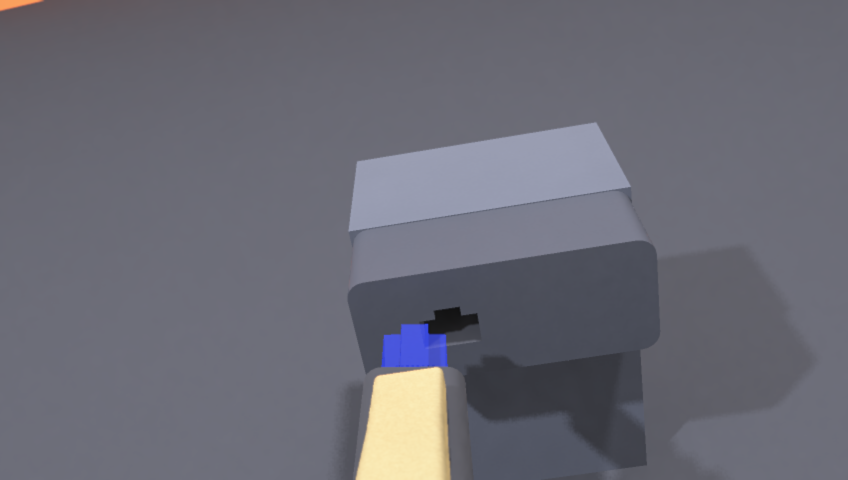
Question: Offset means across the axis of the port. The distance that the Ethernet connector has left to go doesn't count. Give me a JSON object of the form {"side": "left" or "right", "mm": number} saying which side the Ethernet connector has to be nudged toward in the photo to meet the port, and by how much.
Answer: {"side": "right", "mm": 7.3}
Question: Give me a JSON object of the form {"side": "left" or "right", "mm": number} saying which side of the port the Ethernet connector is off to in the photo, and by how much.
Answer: {"side": "left", "mm": 7.3}
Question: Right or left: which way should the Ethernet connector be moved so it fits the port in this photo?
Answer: right
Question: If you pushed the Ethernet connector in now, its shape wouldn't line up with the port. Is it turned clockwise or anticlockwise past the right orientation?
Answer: It's turned clockwise past it.
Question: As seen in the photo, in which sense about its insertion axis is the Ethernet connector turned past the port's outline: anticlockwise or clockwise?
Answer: clockwise
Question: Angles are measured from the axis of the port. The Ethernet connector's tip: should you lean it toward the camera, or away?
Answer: toward
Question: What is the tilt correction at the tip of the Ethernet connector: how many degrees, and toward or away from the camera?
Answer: 5° toward the camera
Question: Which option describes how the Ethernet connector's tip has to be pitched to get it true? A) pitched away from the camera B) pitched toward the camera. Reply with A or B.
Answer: B
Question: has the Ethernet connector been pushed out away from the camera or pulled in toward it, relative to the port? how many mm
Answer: pulled in toward the camera, 5.8 mm
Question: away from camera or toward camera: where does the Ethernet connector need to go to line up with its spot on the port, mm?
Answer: away from camera, 5.8 mm
